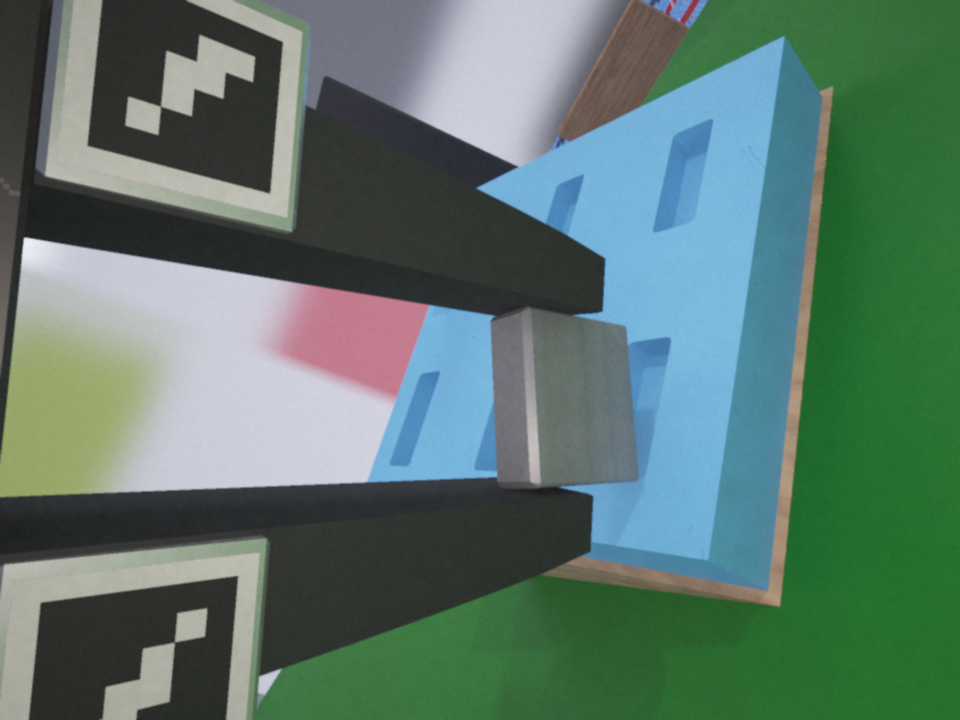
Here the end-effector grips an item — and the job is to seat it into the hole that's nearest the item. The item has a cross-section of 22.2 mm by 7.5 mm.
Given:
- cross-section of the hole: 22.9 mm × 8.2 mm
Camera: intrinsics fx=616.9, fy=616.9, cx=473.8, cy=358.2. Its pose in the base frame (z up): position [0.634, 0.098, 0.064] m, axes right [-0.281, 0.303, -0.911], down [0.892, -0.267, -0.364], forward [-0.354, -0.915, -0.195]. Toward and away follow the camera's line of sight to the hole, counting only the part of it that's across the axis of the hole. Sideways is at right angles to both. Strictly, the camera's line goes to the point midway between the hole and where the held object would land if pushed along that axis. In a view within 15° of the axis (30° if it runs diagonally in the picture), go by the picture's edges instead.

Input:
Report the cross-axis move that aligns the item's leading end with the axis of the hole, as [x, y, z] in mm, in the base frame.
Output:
[-2.1, -0.4, 0.2]

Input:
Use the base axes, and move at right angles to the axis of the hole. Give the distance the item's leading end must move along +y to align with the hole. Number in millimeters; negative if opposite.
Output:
-0.4

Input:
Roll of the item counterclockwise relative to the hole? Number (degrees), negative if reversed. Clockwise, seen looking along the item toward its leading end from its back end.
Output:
4

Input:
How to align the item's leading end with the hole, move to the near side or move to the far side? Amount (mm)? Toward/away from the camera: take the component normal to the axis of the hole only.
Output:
1.4 mm to the far side

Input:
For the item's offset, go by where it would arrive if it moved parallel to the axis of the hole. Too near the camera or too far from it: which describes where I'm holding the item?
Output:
Too near the camera.

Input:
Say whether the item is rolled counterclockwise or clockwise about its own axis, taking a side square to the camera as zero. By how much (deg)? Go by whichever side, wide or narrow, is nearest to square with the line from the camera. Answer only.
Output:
9° counterclockwise

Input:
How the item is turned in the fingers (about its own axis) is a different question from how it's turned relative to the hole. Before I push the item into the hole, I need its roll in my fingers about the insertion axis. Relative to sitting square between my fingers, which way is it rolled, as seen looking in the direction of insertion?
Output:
Counterclockwise

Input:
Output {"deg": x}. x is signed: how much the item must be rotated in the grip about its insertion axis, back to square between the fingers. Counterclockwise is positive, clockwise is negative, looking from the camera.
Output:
{"deg": -9}

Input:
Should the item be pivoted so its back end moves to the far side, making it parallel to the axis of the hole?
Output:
Yes

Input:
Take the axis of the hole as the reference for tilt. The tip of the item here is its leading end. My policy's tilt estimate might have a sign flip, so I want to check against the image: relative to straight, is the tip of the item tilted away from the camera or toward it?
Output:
The tip is tilted away from the camera.

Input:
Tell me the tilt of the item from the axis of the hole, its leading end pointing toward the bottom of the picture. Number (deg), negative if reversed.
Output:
-18

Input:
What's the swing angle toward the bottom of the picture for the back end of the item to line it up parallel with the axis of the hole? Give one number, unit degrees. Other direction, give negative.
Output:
-18

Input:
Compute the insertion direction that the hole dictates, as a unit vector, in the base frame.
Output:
[0.00, -0.39, -0.92]
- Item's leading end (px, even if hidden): (614, 404)
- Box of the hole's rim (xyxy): [598, 336, 672, 479]
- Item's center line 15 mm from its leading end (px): (543, 399)
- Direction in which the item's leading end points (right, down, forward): [0.77, 0.09, 0.64]
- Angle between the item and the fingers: 0°
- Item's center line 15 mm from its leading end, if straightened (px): (547, 358)
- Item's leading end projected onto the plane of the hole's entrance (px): (635, 418)
